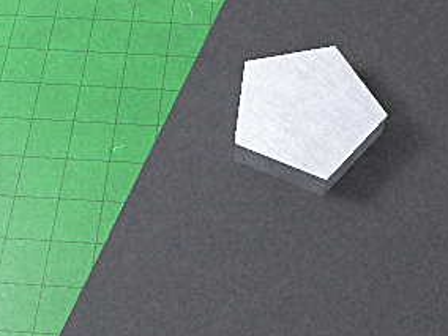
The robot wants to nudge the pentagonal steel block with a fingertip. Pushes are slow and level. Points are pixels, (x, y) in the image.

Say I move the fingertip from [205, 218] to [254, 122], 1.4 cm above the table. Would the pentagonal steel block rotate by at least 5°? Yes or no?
Yes
